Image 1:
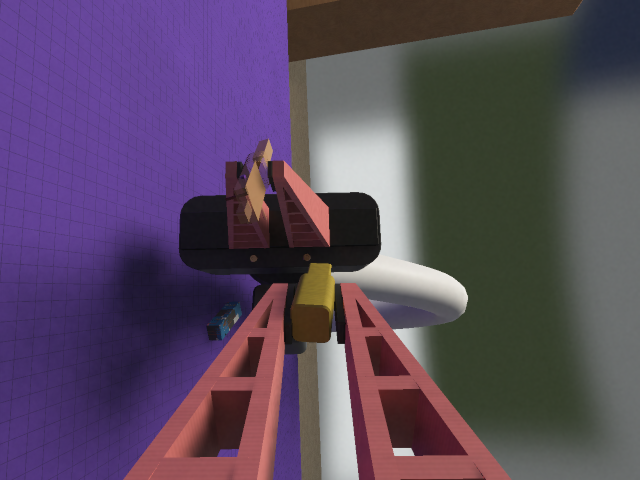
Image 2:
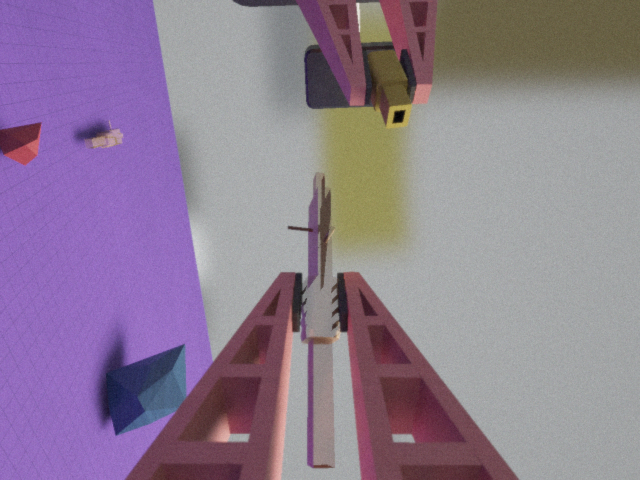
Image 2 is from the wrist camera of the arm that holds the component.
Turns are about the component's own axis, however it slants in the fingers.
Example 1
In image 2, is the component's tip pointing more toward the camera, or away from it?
away

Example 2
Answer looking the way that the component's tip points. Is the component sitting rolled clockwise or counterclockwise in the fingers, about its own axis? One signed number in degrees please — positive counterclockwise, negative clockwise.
-15

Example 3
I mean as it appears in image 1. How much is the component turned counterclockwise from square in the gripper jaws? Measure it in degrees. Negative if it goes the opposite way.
15
